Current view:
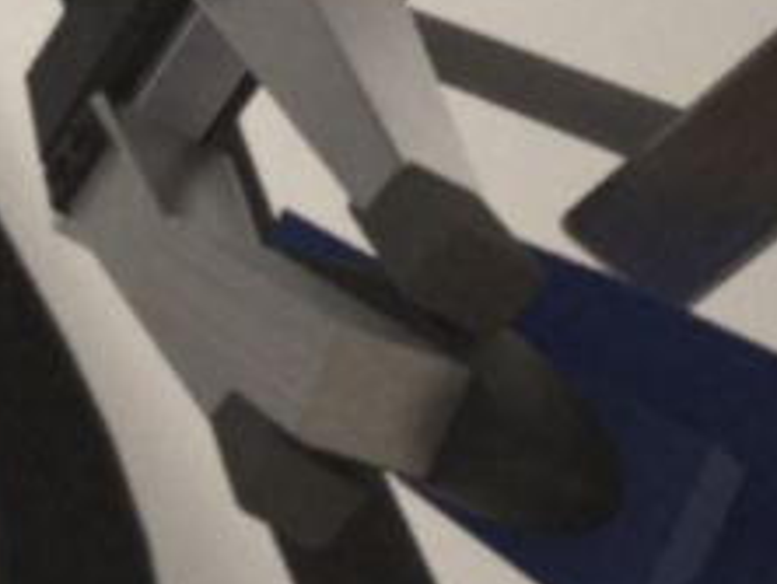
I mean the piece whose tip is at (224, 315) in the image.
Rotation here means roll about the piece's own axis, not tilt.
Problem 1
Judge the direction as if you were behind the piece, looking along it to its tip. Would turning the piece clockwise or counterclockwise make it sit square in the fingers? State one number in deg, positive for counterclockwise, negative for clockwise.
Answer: +15
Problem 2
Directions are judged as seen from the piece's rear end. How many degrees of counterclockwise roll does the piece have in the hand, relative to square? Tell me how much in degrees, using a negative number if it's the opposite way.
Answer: -15
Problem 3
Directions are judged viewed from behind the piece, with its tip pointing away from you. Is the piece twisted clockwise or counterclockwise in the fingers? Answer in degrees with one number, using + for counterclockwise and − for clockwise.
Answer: -15
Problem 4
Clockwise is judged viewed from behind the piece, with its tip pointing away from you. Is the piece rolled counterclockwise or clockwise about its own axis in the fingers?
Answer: clockwise
